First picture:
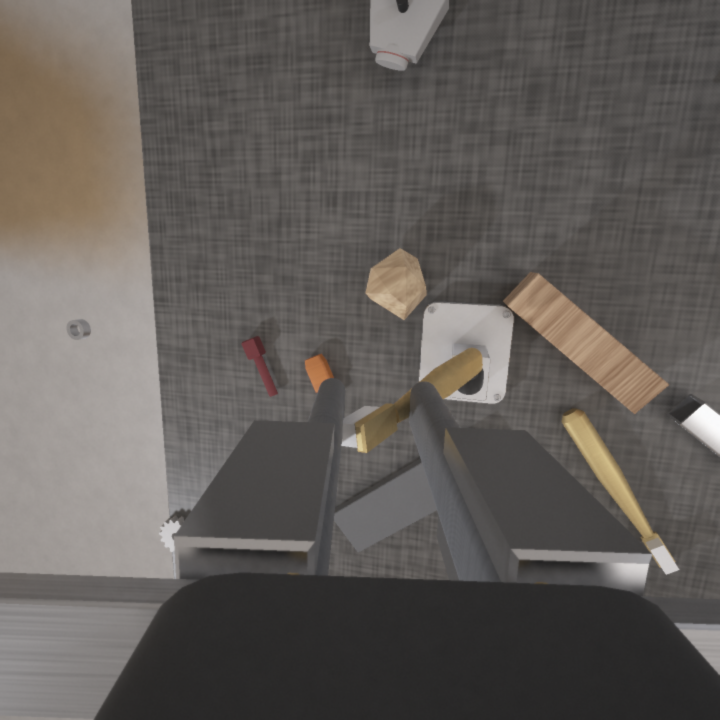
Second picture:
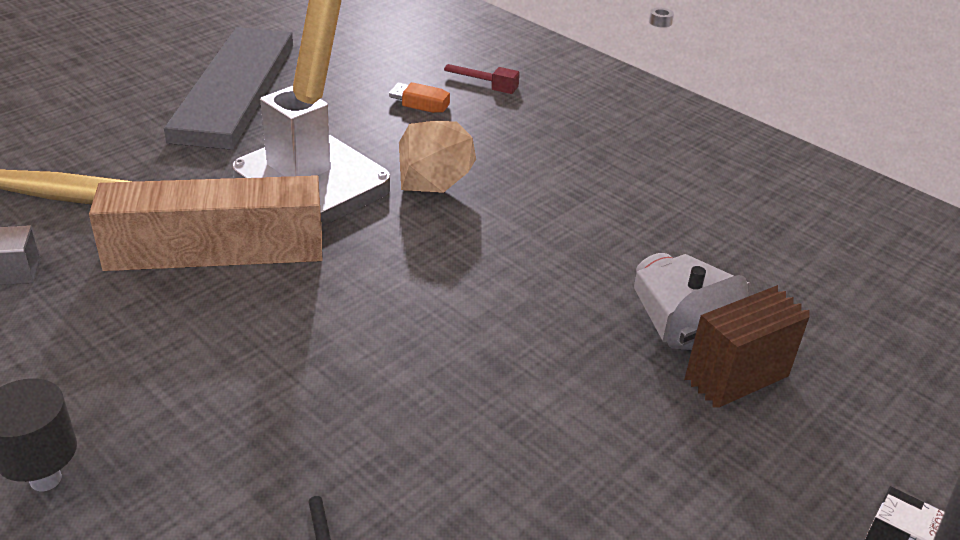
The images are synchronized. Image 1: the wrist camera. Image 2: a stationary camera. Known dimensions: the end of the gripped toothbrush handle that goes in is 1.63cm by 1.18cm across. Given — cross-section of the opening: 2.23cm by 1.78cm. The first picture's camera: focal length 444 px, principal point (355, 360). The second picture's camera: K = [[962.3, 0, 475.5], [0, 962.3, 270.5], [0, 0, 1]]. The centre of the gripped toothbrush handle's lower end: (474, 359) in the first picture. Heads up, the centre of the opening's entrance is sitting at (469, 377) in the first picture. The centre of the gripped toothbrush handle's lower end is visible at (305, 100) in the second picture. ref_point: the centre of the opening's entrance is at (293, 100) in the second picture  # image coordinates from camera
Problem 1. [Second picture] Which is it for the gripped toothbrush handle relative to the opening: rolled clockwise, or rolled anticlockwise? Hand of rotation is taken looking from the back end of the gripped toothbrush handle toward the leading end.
anticlockwise
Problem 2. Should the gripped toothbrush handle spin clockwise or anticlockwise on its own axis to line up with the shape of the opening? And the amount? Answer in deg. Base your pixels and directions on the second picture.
9 degrees clockwise
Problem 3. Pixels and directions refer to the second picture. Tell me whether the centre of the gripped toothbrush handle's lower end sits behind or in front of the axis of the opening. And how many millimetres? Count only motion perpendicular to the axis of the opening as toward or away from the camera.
12.1 mm in front
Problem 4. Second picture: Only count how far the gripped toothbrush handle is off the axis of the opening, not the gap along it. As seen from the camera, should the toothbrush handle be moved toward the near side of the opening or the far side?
far
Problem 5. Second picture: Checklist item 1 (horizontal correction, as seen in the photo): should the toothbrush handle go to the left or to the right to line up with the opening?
Left
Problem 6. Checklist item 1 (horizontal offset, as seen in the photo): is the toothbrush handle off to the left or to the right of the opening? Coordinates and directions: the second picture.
Right
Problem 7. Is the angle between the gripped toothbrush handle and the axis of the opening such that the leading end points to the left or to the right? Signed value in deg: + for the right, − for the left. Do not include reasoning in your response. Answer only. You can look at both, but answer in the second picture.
-14
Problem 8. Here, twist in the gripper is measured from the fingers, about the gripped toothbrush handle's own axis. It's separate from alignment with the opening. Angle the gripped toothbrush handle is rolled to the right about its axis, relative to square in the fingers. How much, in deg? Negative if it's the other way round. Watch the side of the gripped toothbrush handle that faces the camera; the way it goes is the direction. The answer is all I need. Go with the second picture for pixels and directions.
10
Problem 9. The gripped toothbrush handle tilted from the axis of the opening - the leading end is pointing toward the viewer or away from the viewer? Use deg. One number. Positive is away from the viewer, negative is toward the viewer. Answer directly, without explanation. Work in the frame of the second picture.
-13
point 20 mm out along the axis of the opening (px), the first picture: (469, 386)
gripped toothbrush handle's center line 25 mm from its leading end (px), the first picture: (460, 369)
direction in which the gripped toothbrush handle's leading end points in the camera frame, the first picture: [0.53, -0.22, 0.82]
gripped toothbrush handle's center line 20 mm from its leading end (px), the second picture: (313, 61)
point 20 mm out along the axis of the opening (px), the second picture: (291, 65)
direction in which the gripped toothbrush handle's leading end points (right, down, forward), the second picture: [-0.25, 0.90, 0.37]
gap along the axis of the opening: 6.3 mm
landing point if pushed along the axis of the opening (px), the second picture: (306, 111)
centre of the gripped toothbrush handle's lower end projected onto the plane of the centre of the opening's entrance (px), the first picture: (474, 357)
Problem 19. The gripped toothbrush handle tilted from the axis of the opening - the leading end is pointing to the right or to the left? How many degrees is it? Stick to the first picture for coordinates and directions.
19 degrees right
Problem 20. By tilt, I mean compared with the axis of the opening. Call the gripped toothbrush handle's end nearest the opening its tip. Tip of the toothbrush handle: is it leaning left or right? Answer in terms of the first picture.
Right.
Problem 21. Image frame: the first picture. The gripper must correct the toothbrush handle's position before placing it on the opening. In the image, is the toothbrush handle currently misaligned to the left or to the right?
To the right
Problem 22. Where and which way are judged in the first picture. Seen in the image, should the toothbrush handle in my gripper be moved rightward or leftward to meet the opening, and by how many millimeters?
Leftward, 2.5 mm
